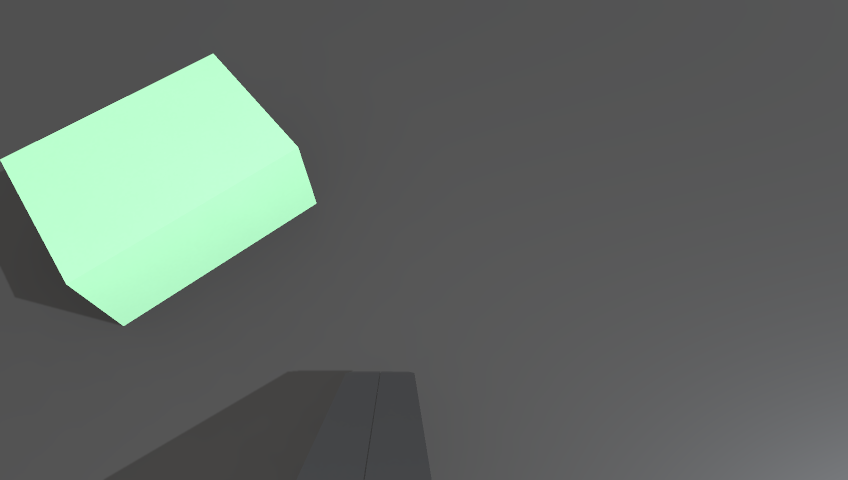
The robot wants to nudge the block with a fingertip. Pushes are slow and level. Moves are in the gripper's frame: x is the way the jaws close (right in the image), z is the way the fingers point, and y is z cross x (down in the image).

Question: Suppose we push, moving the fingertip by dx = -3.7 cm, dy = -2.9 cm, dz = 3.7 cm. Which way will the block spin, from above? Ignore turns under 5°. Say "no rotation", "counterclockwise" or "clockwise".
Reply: counterclockwise

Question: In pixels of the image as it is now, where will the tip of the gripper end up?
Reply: (240, 193)

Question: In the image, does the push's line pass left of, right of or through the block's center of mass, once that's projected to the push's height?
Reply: Right of it

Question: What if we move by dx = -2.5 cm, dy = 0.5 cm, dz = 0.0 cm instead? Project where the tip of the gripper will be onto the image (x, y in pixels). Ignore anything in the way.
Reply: (262, 404)

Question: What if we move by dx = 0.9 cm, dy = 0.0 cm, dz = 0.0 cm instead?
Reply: (423, 383)

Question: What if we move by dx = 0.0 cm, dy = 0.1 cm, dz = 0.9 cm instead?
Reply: (385, 360)
